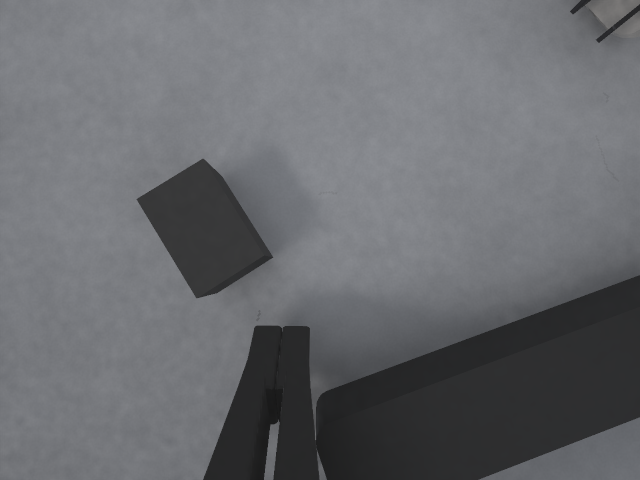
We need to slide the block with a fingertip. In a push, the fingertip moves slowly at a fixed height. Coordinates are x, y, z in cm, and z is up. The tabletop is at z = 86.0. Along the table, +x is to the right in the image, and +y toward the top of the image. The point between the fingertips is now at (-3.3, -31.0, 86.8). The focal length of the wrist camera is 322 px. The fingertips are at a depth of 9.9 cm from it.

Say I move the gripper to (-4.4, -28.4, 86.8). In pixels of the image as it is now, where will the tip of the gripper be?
(248, 259)

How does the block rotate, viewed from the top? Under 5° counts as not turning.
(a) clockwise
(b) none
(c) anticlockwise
c

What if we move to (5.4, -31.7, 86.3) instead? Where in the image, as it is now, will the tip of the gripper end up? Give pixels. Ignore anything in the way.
(552, 361)
